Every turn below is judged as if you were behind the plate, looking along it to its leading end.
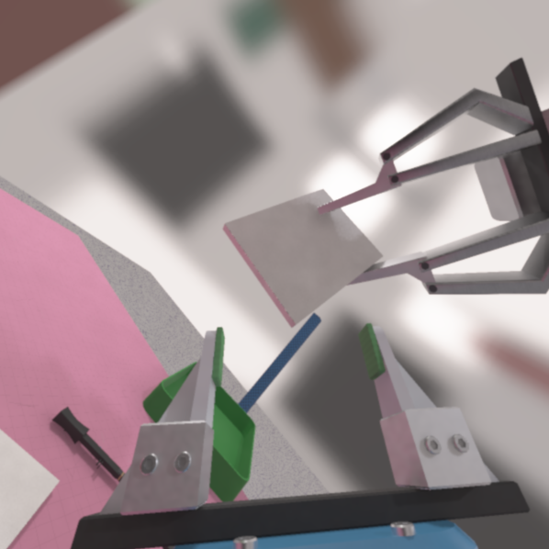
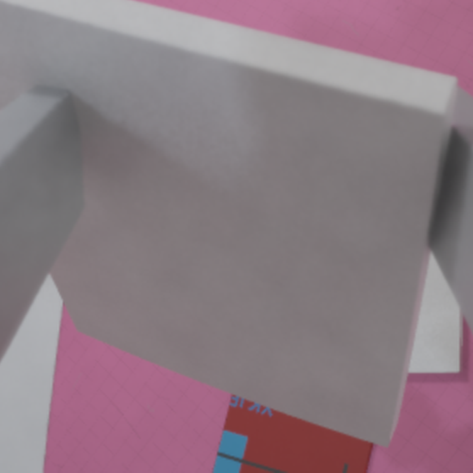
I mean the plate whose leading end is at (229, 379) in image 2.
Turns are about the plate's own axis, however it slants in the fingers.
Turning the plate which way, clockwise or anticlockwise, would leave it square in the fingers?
anticlockwise

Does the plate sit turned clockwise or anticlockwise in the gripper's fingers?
clockwise
